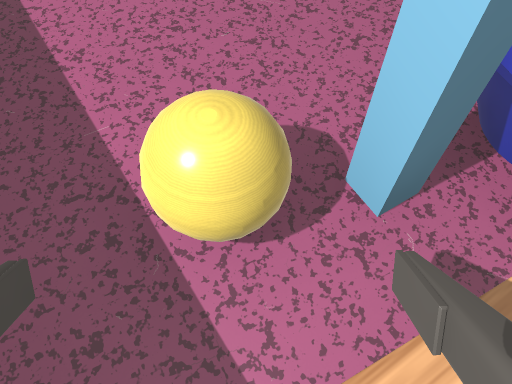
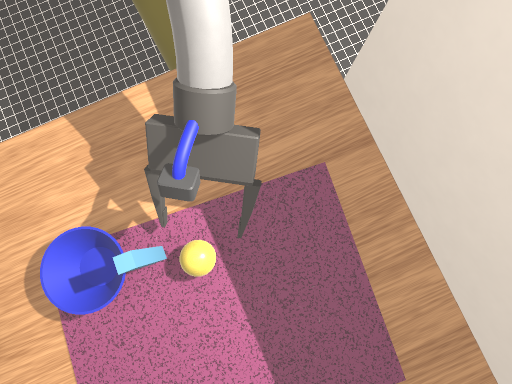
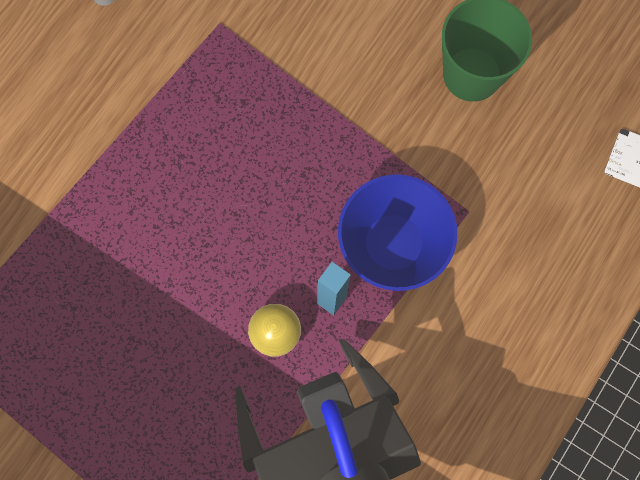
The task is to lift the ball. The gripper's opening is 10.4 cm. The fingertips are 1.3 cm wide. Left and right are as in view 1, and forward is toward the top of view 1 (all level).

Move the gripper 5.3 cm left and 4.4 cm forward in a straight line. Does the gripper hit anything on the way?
Yes.
